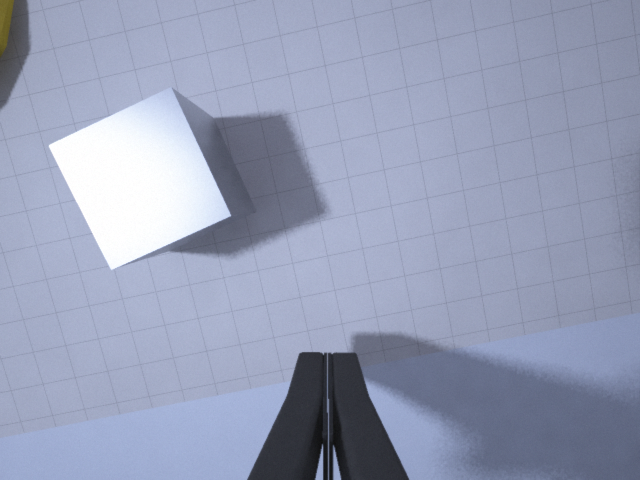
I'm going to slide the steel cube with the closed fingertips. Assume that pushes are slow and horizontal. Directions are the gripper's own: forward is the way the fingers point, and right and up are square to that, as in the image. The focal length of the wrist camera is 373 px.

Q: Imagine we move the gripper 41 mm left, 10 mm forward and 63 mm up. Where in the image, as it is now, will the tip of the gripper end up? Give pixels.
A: [212, 201]

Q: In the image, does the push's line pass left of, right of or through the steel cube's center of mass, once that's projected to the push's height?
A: Right of it

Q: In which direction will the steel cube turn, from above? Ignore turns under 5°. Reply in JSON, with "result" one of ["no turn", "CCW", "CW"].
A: {"result": "CCW"}
